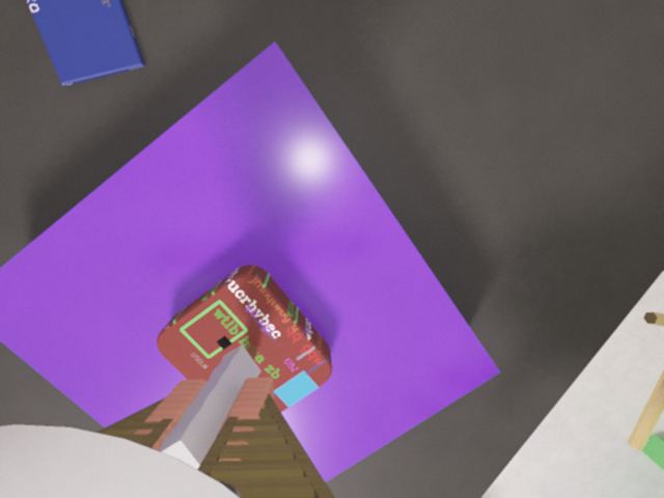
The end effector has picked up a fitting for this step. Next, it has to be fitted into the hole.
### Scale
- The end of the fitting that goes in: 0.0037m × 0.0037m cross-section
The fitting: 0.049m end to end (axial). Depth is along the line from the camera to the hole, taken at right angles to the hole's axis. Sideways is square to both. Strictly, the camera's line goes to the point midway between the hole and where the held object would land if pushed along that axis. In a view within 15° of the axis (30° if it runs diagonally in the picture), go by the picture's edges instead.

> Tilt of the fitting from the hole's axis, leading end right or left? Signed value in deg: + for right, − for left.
7
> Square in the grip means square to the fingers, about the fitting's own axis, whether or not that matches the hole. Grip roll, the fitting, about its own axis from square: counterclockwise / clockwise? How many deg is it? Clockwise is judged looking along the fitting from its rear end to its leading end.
30° counterclockwise
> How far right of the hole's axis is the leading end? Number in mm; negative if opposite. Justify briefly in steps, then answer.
Leading end at (250, 349), hole at (224, 342)
Gap along the axis ≈ 0.7 mm
Pushed straight in, it lands at (251, 348)
Its miss has a component of 27.1 px right
Scale that way ≈ 2.99 px/mm
Offset = 27.1 / 2.99 = 9.1 mm
Answer: 9.1
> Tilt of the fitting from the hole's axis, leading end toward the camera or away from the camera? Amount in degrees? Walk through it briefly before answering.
If it were straight, the fitting would be seen about 33° from end-on
It's seen about 29° from end-on
Its rear end leans 33 - 29 = 4° toward the camera, so its leading end points away from the camera
Answer: 4° away
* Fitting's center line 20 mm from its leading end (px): (232, 381)
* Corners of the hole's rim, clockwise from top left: (215, 341), (224, 335), (232, 343), (223, 349)
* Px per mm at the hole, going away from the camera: 2.6
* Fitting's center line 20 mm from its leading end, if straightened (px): (238, 389)
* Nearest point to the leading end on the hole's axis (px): (223, 343)
